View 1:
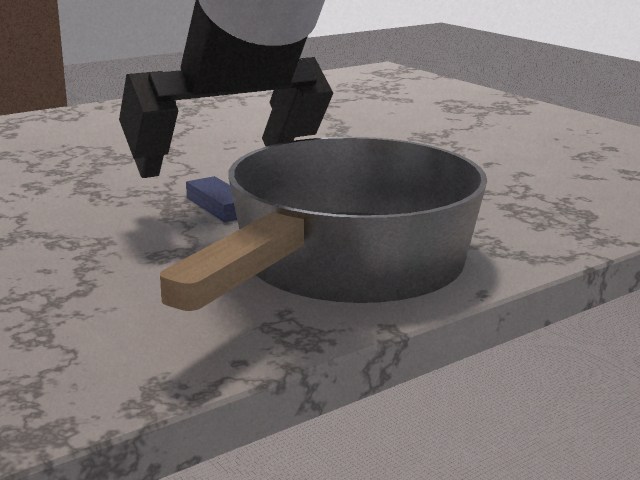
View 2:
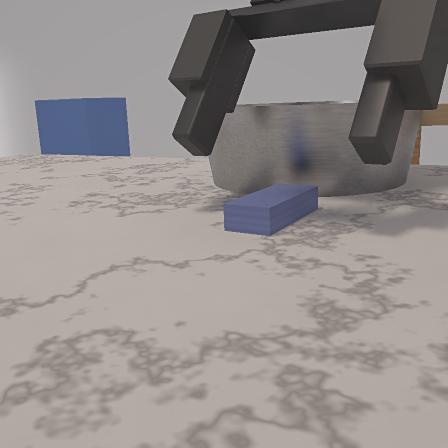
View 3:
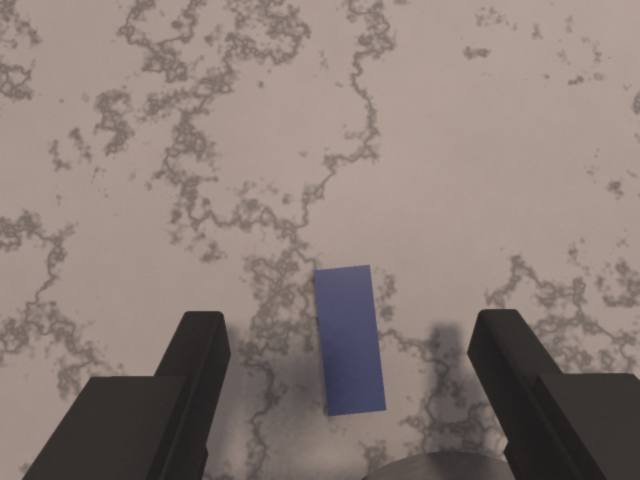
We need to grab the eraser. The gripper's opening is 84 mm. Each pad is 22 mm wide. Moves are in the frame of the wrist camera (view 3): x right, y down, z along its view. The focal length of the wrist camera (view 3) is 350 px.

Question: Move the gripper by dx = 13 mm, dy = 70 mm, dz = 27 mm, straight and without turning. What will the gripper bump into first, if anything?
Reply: The pan

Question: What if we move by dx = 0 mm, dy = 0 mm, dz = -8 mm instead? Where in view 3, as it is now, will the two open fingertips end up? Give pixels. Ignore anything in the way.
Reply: (222, 338) and (481, 336)

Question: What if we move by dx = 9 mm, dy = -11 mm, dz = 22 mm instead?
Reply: (264, 291) and (469, 289)
